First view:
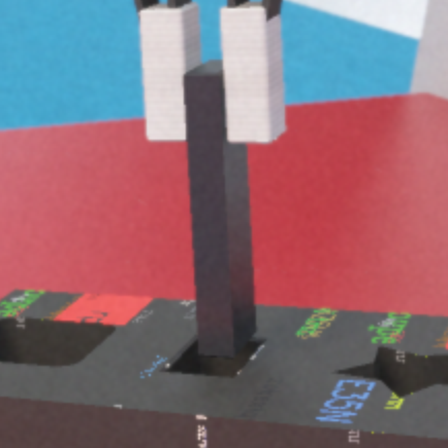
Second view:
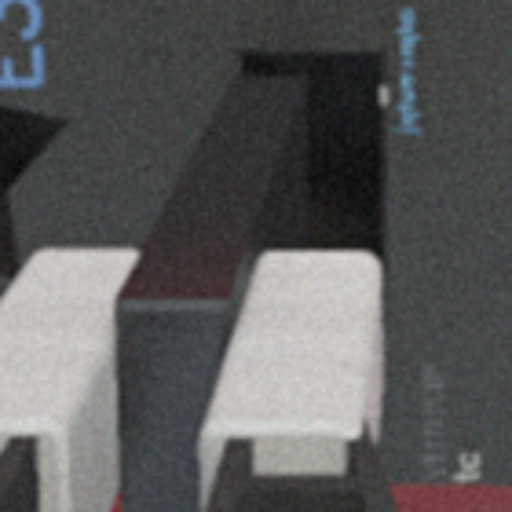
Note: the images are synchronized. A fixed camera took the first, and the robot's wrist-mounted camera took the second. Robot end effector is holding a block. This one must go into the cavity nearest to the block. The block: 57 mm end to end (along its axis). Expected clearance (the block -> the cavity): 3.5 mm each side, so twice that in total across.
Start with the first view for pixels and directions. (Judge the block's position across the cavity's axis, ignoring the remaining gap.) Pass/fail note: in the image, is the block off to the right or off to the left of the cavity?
Off to the right
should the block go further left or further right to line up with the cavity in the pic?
further left
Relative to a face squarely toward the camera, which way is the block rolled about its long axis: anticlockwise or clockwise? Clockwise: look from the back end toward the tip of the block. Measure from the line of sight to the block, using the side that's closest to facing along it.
Clockwise
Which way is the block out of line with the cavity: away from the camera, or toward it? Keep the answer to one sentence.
It is out of line toward the camera.
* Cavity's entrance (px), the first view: (214, 354)
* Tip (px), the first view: (228, 345)
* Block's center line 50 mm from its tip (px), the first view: (215, 103)
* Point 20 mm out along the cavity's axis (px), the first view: (209, 260)
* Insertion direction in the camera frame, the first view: [0.08, 0.99, 0.15]
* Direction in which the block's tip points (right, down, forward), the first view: [0.08, 0.99, 0.15]
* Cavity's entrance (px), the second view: (312, 167)
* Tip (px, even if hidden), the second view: (272, 154)
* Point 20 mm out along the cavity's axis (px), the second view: (293, 236)
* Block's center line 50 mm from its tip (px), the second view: (192, 374)
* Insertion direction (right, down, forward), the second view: [0.02, -0.15, 0.99]
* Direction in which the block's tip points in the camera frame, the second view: [0.02, -0.15, 0.99]
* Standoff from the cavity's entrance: 3.1 mm
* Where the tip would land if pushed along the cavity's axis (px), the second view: (275, 145)
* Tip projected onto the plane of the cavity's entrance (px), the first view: (229, 359)
